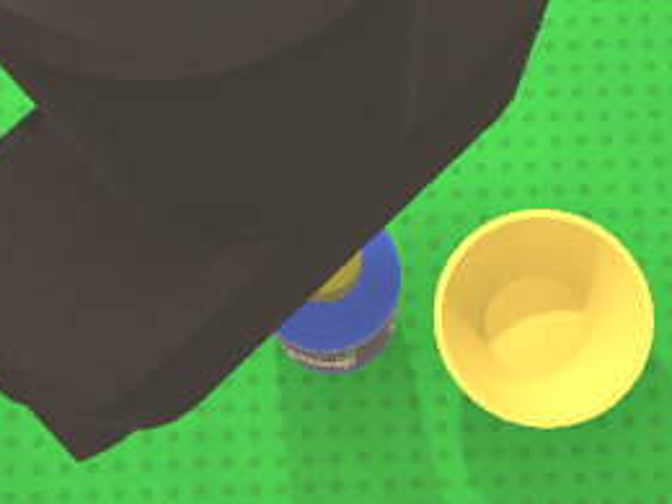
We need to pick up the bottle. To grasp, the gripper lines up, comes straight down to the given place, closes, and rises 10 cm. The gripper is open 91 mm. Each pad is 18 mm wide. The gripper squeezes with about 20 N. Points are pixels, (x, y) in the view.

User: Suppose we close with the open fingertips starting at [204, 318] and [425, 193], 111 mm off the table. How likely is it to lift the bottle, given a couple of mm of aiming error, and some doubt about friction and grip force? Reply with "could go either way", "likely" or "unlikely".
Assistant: likely
